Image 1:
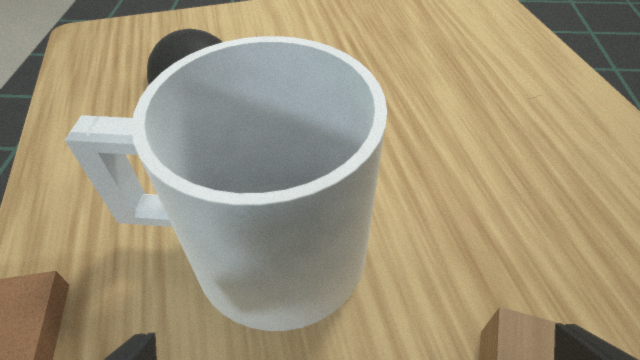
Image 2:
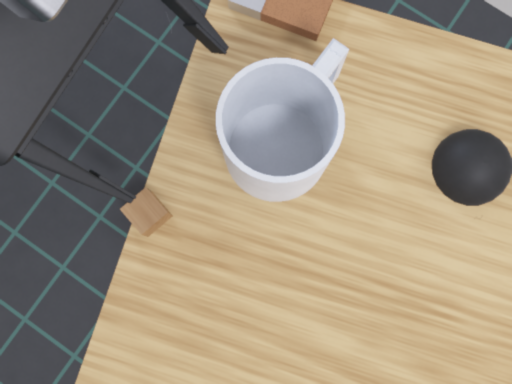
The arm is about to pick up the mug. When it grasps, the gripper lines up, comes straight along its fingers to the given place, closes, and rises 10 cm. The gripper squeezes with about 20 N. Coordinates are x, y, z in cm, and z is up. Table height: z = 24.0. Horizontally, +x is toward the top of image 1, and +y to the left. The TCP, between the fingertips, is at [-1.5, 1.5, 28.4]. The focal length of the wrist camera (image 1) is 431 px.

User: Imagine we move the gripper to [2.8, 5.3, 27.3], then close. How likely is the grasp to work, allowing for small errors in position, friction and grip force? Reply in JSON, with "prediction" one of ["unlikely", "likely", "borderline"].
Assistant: {"prediction": "likely"}

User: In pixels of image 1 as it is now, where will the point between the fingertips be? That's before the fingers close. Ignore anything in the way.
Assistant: [241, 242]

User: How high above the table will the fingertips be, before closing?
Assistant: 3.3 cm
